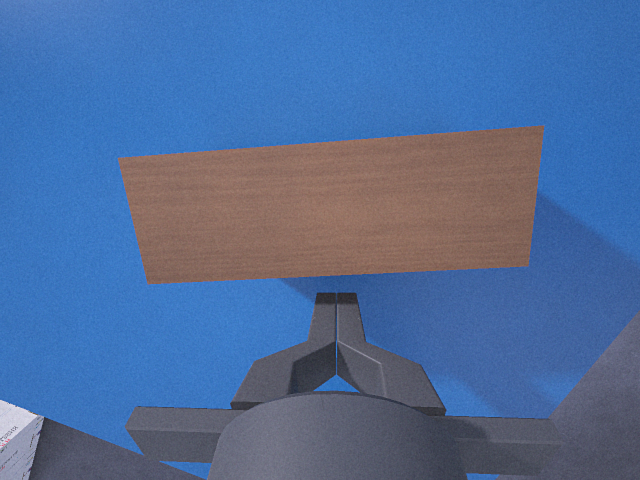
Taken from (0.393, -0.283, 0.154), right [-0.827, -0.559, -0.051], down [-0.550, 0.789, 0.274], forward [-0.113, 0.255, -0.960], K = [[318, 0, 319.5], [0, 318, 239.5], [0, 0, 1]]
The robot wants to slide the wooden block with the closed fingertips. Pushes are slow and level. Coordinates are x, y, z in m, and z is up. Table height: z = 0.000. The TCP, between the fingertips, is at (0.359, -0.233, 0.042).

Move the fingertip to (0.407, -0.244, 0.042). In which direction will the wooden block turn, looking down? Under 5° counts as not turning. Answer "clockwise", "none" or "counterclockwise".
clockwise
